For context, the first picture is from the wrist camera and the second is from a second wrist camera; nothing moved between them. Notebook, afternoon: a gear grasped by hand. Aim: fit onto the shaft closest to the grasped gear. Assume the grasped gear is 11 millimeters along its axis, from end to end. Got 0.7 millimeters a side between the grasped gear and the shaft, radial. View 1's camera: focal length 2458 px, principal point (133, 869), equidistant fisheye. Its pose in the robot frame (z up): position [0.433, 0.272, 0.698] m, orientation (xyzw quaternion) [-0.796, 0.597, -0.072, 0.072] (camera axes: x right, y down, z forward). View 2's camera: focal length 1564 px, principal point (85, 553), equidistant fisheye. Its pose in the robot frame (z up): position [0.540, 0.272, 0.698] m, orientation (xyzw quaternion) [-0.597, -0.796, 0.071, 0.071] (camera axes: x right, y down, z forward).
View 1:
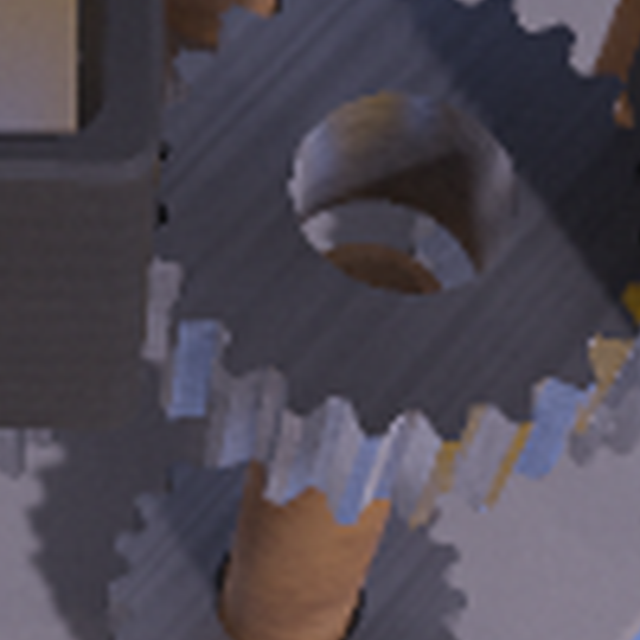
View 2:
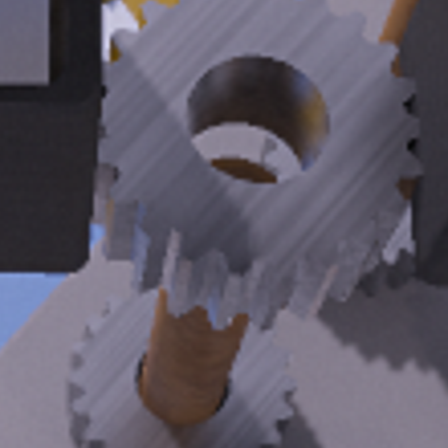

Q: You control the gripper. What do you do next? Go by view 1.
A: It's lined up and straight, so slide it straight on.

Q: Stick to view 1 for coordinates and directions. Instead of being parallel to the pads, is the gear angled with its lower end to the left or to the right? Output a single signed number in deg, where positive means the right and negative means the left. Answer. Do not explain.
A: 0

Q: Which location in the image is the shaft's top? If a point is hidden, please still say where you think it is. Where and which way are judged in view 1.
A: (371, 307)

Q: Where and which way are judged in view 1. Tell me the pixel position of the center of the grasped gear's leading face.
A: (376, 293)

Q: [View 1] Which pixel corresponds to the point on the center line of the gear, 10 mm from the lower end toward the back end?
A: (403, 201)

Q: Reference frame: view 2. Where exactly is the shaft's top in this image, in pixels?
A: (235, 198)

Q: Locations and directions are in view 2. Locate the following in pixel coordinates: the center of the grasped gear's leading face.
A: (239, 182)

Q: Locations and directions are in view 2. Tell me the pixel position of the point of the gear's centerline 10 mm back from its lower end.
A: (256, 124)

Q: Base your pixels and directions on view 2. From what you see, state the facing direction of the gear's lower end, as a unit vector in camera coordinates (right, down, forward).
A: [-0.03, 0.20, 0.98]

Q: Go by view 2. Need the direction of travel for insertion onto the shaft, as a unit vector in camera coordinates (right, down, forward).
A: [-0.03, 0.20, 0.98]

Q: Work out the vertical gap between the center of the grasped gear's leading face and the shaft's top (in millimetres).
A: 2.3 mm

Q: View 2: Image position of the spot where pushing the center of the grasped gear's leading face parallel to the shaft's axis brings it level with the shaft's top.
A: (236, 194)

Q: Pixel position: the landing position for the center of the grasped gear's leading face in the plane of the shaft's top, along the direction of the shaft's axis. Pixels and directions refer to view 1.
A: (371, 312)
